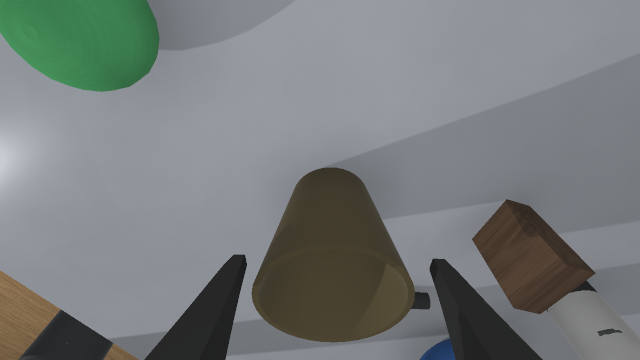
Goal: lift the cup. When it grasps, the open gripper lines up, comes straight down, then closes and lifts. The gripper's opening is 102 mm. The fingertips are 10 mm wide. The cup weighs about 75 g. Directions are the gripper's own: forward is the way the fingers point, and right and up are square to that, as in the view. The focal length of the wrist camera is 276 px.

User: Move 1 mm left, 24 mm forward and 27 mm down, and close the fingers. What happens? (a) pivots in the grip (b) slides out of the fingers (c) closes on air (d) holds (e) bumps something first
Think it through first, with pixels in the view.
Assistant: Open fingertips: [258, 258] and [409, 261]
Their height above the table: 53 mm
Way in: clear.
The fingers overlap it by 38 mm from their tips.
Width at the pads: 86 mm
Once gripped, the pads press on it head-on.
Weight: about 75 g
Center of mass: [331, 236], 11 mm horizontally from the middle of where it's gripped
The pads can hold that.
Answer: d

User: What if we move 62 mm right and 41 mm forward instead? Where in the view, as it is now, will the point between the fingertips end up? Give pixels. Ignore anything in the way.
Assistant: [427, 214]
